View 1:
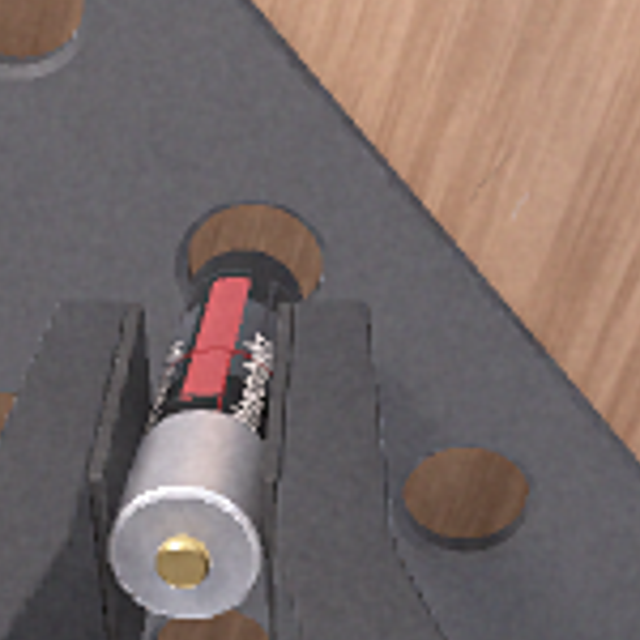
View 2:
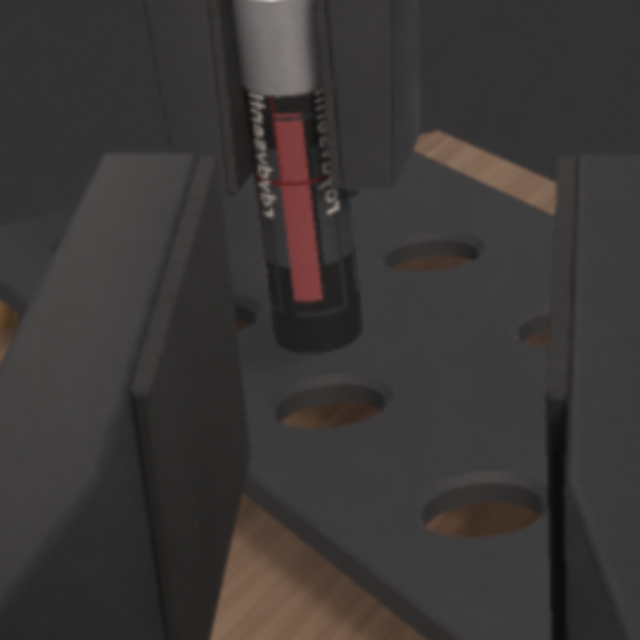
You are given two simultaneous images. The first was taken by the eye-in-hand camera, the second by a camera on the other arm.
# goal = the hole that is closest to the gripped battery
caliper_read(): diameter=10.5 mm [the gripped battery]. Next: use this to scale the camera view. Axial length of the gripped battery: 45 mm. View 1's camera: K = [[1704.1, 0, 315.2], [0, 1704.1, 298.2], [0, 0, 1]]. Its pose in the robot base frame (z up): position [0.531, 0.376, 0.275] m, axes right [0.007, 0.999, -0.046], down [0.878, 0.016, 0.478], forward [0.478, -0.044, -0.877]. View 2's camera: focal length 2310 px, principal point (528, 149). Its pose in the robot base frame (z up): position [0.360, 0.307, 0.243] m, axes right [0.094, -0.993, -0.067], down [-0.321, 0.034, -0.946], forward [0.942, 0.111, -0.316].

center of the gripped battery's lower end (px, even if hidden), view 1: (245, 301)
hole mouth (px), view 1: (253, 271)
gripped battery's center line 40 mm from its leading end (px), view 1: (191, 526)
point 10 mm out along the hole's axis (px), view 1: (245, 322)
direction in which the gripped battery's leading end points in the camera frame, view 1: [0.06, -0.39, 0.92]
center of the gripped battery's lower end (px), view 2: (319, 334)
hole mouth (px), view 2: (329, 400)
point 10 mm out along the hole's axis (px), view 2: (321, 322)
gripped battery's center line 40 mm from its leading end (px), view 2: (281, 13)
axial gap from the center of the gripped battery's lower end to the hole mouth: 9.3 mm
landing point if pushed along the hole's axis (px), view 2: (326, 406)
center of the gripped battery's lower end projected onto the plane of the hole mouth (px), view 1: (253, 254)

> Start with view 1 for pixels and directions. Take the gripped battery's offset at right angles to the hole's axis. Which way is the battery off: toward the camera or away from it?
Toward the camera, 1.8 mm.

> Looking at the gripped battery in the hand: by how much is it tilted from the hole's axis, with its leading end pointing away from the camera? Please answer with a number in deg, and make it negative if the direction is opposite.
5

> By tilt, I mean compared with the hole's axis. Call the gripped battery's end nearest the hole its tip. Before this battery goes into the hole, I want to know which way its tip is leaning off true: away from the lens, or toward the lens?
Away from the lens

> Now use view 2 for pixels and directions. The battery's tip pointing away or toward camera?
away

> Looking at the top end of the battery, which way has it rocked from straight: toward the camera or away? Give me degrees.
Toward the camera, 5°
